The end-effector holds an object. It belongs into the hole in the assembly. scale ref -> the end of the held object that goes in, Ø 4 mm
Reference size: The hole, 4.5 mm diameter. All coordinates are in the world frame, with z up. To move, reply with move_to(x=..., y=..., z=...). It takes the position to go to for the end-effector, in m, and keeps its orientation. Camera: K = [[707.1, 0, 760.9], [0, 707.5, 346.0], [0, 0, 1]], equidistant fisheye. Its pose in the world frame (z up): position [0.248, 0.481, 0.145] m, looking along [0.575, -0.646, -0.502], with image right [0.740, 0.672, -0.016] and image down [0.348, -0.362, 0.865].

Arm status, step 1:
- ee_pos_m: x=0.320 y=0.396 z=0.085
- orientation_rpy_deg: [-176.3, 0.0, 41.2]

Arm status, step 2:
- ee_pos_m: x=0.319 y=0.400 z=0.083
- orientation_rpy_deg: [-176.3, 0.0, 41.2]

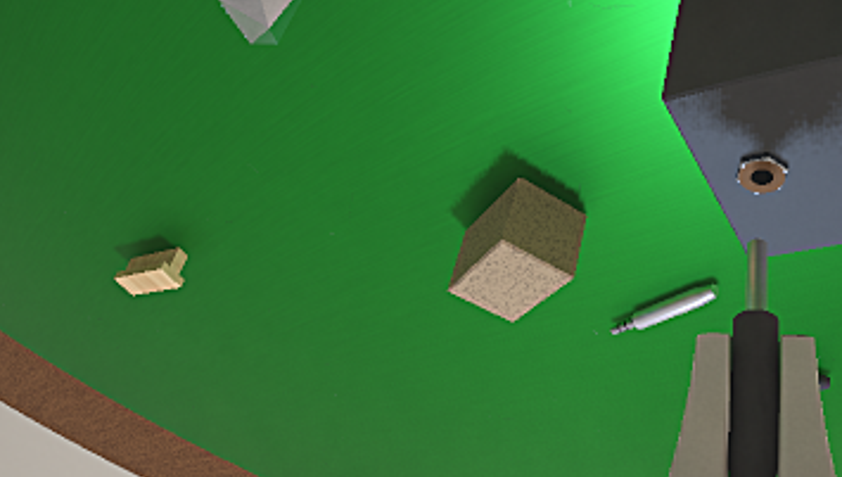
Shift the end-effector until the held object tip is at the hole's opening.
move_to(x=0.315, y=0.406, z=0.072)
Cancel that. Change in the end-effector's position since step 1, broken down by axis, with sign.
x=-0.001 y=0.004 z=-0.002
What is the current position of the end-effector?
x=0.319 y=0.400 z=0.083
